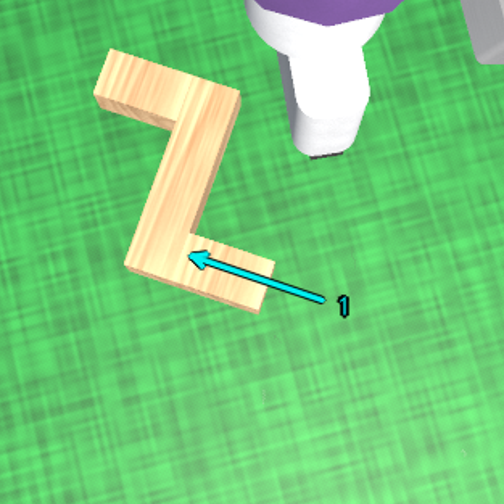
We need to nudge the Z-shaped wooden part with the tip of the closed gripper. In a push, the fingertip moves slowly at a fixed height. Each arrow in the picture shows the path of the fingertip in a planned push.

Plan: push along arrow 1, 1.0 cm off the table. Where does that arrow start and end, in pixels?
From (322, 300) to (192, 256)

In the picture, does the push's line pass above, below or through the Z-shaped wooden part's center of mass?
Below it

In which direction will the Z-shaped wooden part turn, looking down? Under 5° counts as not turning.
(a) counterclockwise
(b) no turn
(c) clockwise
c
